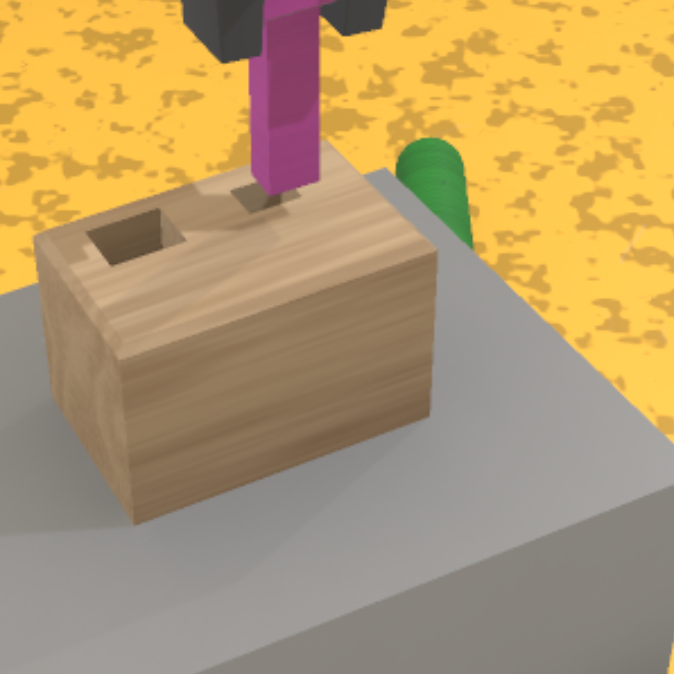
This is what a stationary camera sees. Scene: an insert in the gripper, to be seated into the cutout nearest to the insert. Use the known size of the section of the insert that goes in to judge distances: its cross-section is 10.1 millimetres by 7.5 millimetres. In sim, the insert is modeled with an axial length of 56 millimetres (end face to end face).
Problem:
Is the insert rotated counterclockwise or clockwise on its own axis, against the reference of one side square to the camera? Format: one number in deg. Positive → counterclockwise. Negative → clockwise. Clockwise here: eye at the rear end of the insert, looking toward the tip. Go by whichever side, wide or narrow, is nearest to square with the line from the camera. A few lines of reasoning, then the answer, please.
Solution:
Across its tip, its midline runs from (260, 186) to (310, 171)
Square to the camera, that would run from (257, 179) to (313, 178)
So it's rolled about 26° counterclockwise
Answer: 26

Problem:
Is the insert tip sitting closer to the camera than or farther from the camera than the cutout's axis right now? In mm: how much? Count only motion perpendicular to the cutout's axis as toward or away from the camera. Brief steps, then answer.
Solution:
Tip at (285, 179), cutout at (265, 193)
Gap along the axis ≈ 7.3 mm
Pushed straight in, it lands at (286, 210)
Its miss has a component of 17.4 px closer to the camera
Scale that way ≈ 3.17 px/mm
Offset = 17.4 / 3.17 = 5.5 mm
Answer: Closer, 5.5 mm
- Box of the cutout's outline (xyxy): [229, 173, 302, 214]
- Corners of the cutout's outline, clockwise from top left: (229, 190), (281, 173), (302, 196), (250, 214)
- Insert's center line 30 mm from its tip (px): (283, 39)
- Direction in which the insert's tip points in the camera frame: [0.11, 0.80, 0.60]
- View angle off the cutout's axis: 54 degrees
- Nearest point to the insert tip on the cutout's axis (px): (265, 162)
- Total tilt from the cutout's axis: 0 degrees
